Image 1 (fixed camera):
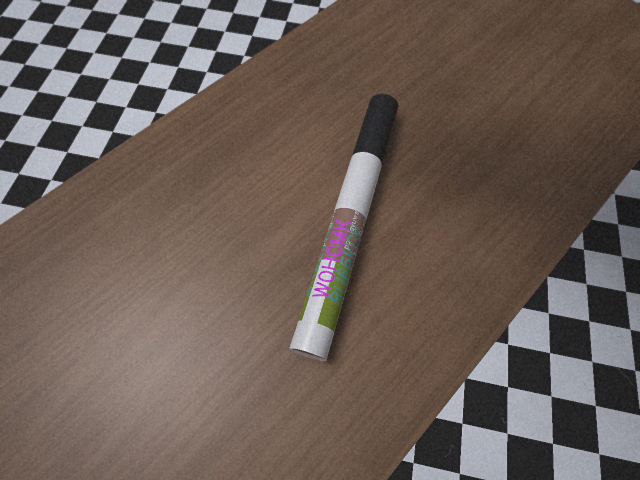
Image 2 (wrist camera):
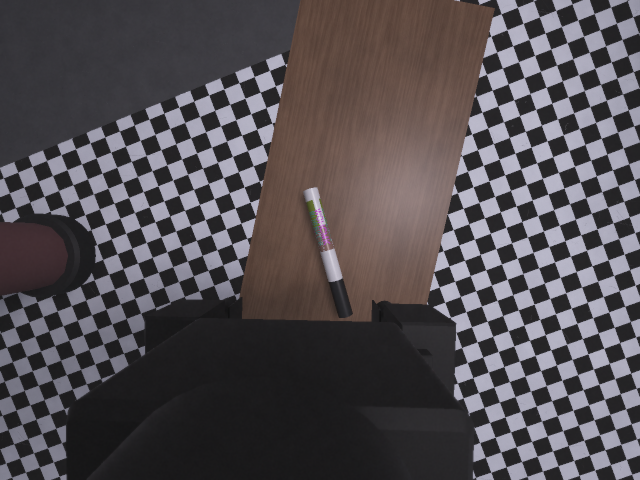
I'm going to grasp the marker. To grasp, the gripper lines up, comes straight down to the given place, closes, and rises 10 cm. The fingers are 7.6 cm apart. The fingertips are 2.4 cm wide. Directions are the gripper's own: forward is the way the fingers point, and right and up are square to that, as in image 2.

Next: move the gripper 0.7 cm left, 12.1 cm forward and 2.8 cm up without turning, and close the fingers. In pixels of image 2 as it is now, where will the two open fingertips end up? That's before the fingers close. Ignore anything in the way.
(274, 253) and (344, 254)

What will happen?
It's held firmly, and lifts cleanly.

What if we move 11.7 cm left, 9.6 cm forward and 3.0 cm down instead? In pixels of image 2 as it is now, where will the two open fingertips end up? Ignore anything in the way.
(159, 310) and (234, 312)

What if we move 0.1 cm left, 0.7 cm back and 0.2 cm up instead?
(236, 317) and (371, 320)

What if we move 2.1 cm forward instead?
(252, 306) and (365, 308)

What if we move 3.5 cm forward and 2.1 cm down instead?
(258, 328) and (361, 331)

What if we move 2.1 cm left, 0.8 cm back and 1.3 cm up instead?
(199, 297) and (335, 300)

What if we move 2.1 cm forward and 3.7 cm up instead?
(253, 252) and (366, 253)

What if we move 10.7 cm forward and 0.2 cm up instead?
(277, 279) and (351, 280)

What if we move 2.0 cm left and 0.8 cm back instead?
(201, 321) and (338, 324)
